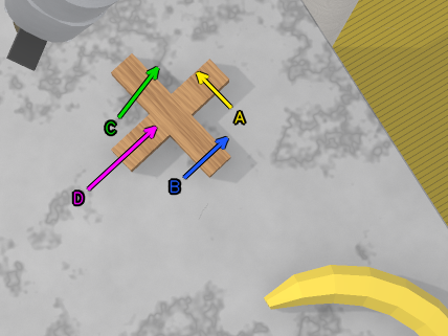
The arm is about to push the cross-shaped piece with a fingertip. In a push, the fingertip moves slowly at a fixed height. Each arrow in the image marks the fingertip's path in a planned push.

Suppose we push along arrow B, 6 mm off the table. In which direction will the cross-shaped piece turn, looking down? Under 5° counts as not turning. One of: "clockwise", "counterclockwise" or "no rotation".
counterclockwise
